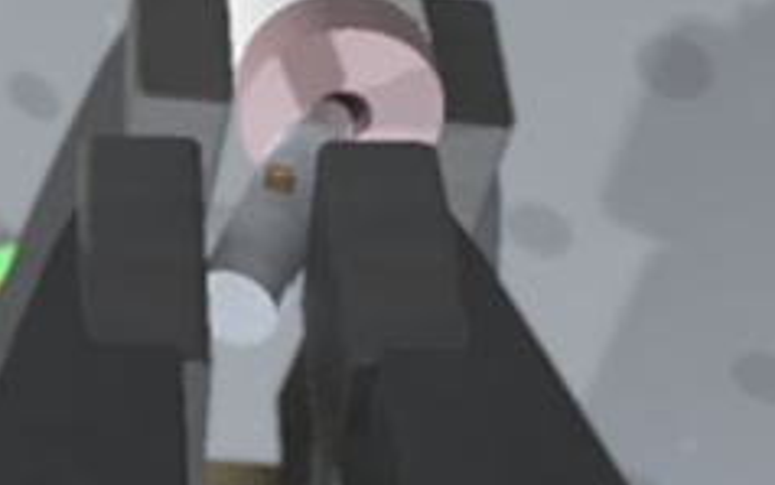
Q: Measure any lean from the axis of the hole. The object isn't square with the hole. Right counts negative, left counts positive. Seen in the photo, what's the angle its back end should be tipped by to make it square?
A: -20°
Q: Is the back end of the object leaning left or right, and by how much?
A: Left, 20°
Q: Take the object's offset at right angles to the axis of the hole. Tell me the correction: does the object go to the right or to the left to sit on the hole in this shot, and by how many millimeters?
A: To the right, 1.3 millimeters
